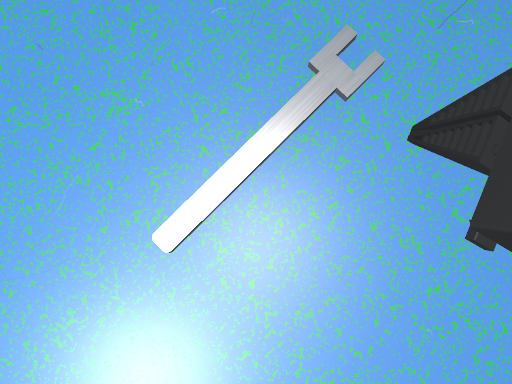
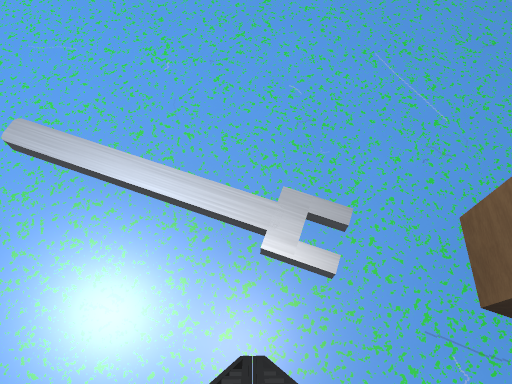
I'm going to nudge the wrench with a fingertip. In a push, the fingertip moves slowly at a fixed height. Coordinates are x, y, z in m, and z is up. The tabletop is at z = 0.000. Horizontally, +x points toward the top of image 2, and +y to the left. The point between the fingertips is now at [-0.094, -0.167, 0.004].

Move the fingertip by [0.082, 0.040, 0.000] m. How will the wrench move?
It slides along with almost no turn.

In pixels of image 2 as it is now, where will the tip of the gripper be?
[164, 160]
